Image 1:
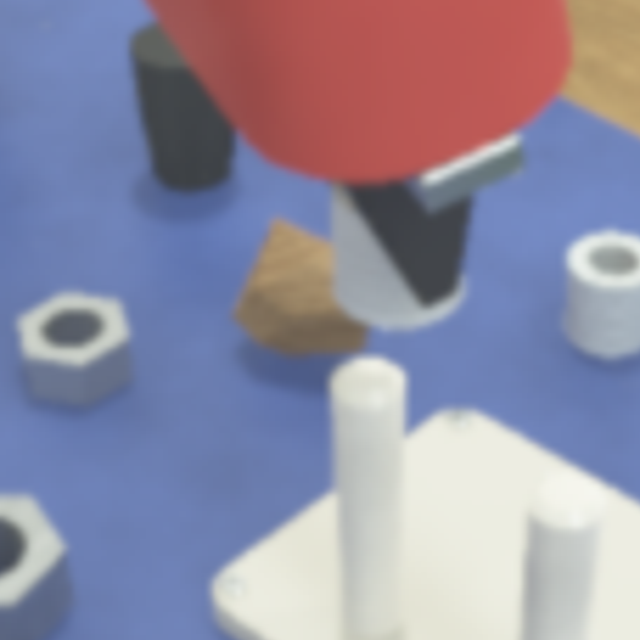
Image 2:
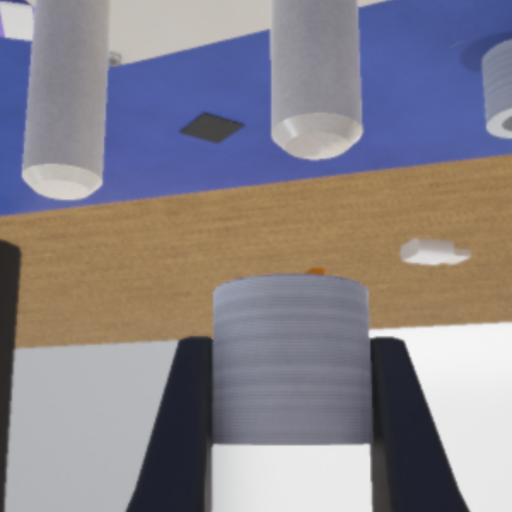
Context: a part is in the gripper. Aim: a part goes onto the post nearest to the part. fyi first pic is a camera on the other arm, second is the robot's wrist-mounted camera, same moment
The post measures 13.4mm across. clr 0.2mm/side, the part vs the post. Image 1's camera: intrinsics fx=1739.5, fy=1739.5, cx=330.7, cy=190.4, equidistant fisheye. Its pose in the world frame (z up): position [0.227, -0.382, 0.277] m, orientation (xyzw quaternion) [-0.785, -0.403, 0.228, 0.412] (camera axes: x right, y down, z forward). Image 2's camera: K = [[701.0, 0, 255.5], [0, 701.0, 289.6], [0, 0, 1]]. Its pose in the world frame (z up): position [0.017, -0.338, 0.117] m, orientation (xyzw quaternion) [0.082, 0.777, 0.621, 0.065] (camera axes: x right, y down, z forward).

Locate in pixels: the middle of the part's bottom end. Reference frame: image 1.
x=398, y=288
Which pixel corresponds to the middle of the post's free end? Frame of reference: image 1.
x=368, y=374
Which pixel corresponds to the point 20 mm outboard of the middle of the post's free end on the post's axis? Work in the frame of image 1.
x=366, y=287
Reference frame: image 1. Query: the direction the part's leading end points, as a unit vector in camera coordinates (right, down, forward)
[0.03, 0.83, 0.56]
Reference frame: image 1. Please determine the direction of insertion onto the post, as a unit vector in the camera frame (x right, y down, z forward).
[0.03, 0.83, 0.56]
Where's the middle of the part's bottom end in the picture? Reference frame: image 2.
x=290, y=291
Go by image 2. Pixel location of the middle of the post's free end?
x=316, y=146
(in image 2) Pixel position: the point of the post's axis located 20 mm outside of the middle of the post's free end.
x=319, y=278
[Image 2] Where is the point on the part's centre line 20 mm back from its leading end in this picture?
x=292, y=431
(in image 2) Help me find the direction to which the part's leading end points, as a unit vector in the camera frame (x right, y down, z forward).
[0.00, -0.98, 0.22]
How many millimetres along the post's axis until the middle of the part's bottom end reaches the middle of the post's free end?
20.9 mm
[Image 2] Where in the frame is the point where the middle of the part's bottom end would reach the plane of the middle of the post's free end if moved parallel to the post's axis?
x=289, y=158
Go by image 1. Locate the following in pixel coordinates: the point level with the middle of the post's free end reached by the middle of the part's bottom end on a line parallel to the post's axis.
x=399, y=380
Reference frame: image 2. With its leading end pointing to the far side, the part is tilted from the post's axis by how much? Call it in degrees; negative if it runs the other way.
0.0
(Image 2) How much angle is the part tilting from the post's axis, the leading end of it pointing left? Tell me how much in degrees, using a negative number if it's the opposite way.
0.0
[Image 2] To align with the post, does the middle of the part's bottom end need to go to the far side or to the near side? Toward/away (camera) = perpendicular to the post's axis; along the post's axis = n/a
Near side
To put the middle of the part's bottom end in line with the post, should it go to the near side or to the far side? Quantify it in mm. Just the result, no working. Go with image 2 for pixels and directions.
Near side, 4.1 mm
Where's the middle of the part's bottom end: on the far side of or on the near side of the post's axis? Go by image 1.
Near side
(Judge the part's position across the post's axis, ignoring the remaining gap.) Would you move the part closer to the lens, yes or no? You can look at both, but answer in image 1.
No
